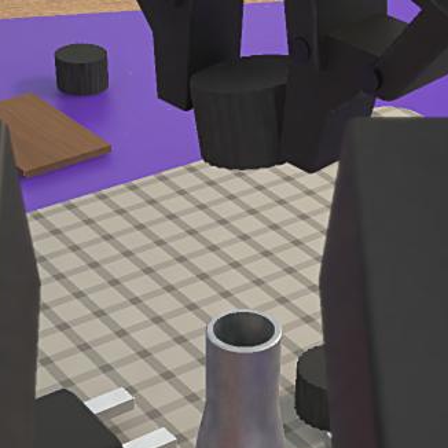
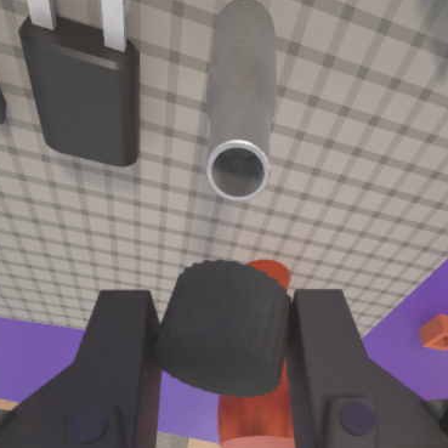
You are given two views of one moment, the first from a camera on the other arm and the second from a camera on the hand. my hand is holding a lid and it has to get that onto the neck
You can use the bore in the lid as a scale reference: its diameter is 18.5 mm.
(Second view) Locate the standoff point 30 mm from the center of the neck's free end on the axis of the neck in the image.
(233, 262)

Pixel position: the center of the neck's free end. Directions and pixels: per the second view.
(237, 173)

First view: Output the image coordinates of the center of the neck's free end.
(243, 329)

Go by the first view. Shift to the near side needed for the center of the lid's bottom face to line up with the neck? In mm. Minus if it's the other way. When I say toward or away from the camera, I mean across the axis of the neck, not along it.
1.6

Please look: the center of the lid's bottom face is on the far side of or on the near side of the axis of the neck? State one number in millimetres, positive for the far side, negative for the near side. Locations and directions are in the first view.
1.6

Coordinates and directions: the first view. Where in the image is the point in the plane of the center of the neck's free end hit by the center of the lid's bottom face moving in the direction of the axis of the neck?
(253, 325)

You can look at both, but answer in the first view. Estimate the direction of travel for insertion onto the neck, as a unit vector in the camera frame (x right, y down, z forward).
[-0.02, 0.80, 0.60]

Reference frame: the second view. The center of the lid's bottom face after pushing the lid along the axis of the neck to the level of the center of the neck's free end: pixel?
(240, 164)

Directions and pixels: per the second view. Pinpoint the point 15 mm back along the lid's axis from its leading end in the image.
(215, 369)

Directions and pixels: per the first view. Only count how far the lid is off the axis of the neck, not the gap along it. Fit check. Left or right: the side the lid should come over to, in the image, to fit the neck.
Left

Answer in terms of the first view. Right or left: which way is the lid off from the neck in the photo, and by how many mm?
Right, 2.1 mm

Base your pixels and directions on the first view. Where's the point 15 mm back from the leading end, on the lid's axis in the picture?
(249, 73)

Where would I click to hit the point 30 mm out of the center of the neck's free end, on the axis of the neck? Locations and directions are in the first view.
(246, 208)

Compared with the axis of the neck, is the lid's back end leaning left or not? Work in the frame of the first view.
yes

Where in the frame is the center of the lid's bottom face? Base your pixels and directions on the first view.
(259, 147)

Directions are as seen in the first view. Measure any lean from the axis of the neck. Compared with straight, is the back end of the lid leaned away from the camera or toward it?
Away from the camera

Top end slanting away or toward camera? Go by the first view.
away

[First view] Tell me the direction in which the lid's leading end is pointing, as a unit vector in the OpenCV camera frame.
[0.13, 0.85, 0.51]

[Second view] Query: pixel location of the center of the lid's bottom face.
(234, 302)
